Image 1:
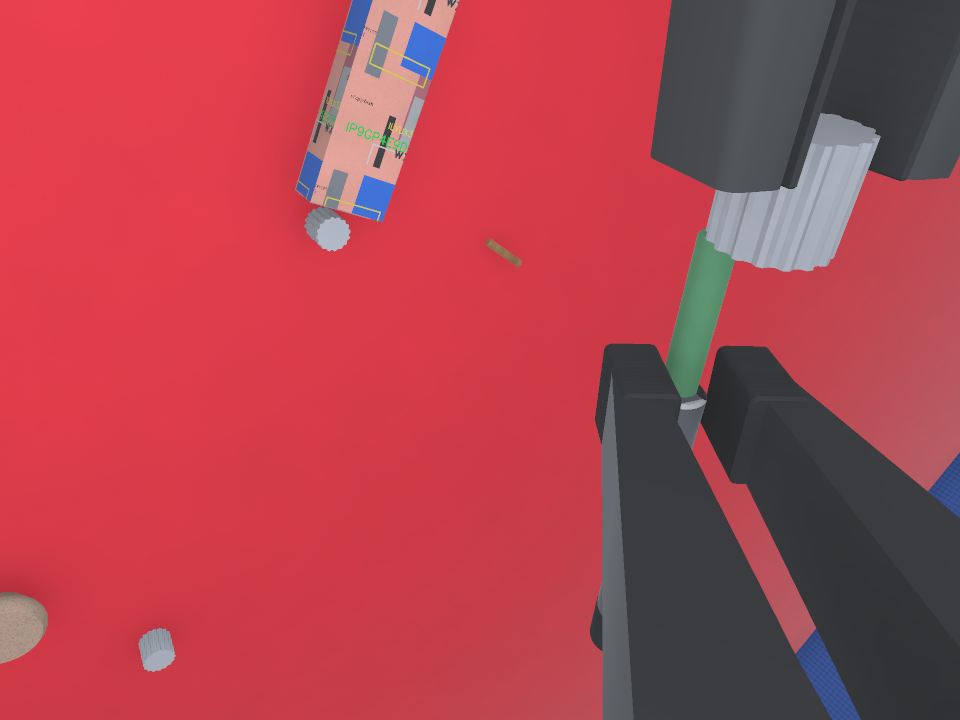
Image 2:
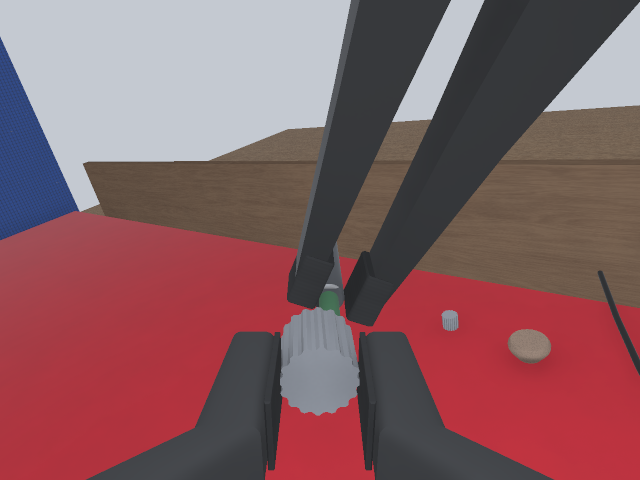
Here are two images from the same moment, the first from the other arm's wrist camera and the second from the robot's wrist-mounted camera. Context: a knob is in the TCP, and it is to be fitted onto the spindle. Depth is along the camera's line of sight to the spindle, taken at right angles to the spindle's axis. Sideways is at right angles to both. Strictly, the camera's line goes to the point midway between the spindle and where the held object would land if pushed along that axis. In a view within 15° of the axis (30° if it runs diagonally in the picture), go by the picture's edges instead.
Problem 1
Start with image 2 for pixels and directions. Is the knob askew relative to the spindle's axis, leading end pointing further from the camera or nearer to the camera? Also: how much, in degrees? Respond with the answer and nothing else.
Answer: Further, 2°
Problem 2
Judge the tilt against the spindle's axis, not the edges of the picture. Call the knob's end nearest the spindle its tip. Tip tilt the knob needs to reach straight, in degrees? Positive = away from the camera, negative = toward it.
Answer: -2°
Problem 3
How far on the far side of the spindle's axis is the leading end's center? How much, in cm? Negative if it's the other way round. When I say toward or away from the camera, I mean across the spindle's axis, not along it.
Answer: -0.6
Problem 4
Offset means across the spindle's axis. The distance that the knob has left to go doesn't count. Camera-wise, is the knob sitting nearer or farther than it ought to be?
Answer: nearer
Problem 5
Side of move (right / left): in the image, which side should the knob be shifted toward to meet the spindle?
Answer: Right
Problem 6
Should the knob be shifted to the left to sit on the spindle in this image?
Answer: No
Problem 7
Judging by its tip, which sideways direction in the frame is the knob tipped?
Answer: Left
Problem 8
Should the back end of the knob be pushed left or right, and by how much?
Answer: Left, 2°
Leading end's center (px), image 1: (767, 243)
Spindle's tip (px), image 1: (719, 234)
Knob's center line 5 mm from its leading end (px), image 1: (778, 209)
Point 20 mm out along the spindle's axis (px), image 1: (758, 90)
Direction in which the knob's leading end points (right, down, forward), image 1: [-0.03, 0.81, 0.58]
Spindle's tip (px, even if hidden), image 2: (332, 355)
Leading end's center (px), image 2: (316, 338)
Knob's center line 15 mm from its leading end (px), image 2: (319, 377)
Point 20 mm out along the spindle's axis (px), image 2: (336, 415)
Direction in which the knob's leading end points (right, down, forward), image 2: [-0.04, -0.35, 0.93]
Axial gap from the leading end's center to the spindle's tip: 0.0 cm
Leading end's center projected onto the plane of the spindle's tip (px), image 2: (316, 337)
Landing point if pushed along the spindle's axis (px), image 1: (766, 246)
